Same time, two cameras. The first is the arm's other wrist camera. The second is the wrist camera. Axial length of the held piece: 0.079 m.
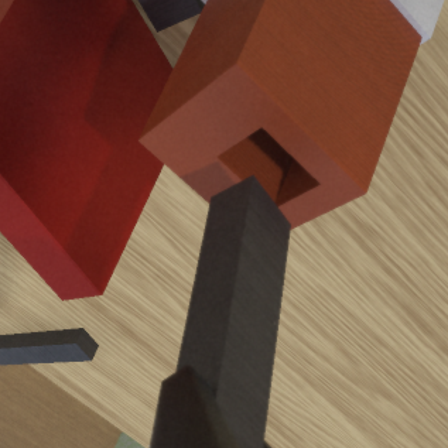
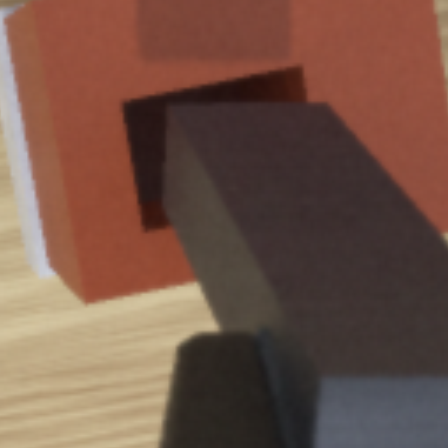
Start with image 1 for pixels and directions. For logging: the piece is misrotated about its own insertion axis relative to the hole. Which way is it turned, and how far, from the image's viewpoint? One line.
clockwise 11 degrees
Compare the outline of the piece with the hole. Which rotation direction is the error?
Clockwise
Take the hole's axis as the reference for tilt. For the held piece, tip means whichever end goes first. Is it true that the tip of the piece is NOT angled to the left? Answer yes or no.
no
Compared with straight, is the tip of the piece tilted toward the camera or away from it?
The tip is tilted 10° away from the camera.
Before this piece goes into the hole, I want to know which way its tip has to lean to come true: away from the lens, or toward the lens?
Toward the lens
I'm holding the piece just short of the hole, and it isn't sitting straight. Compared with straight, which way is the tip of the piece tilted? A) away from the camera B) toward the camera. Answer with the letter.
A
